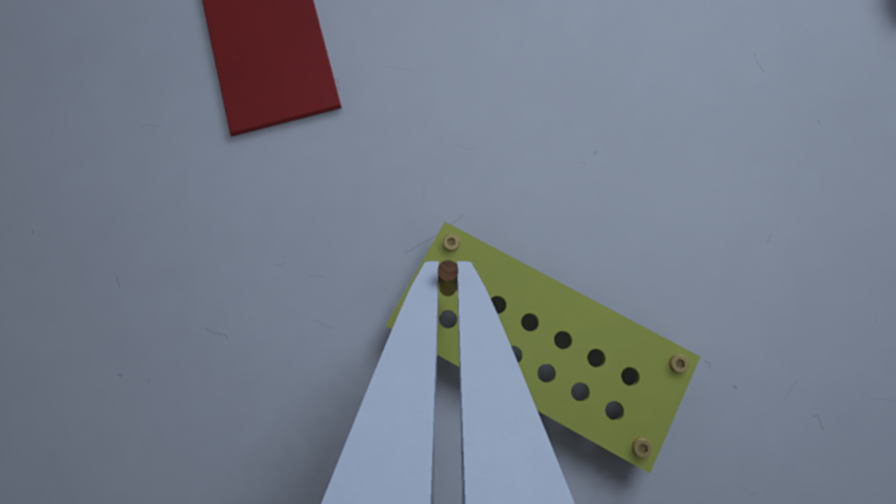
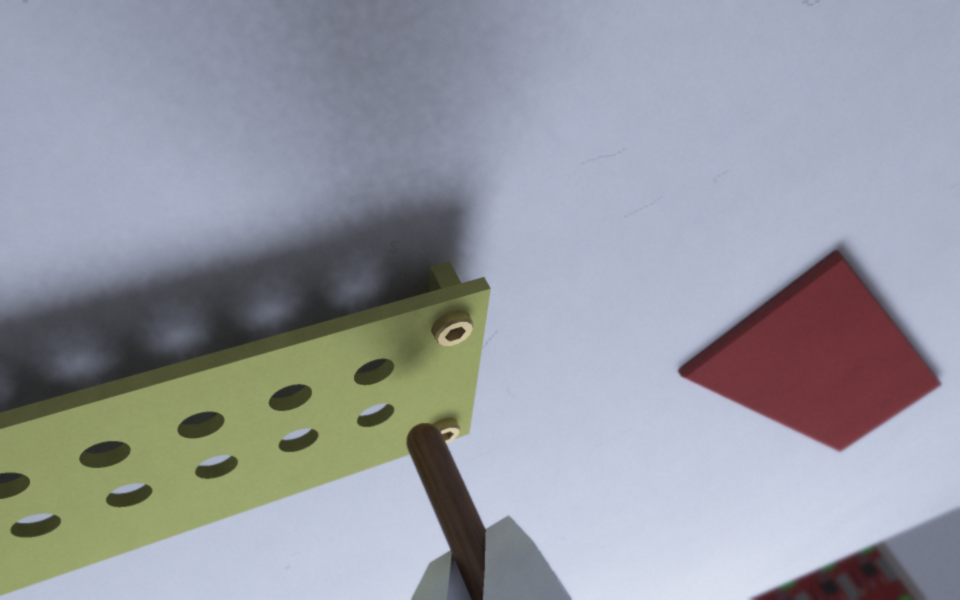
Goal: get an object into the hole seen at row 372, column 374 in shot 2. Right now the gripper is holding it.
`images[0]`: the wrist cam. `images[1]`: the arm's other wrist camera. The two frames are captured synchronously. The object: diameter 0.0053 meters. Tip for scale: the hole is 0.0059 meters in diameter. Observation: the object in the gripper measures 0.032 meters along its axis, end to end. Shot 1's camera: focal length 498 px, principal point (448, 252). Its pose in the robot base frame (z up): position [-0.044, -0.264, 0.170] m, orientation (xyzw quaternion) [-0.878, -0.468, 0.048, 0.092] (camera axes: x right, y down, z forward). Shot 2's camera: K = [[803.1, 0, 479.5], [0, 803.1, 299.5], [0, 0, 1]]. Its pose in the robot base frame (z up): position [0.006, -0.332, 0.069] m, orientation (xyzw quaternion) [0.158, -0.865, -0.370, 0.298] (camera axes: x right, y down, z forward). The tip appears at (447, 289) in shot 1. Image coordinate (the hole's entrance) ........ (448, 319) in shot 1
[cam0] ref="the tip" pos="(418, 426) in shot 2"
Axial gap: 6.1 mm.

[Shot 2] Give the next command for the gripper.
Move the object 2.7 mm left and 8.4 mm closer to the camera. Then guide it straight in.
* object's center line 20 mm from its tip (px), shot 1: (447, 278)
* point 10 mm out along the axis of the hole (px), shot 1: (448, 316)
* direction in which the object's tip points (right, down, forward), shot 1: [0.00, 0.22, 0.97]
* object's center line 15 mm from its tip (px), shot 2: (459, 519)
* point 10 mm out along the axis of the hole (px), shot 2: (399, 431)
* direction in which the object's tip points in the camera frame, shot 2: [-0.41, -0.74, 0.53]
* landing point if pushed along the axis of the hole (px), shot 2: (403, 392)
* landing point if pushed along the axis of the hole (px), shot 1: (447, 291)
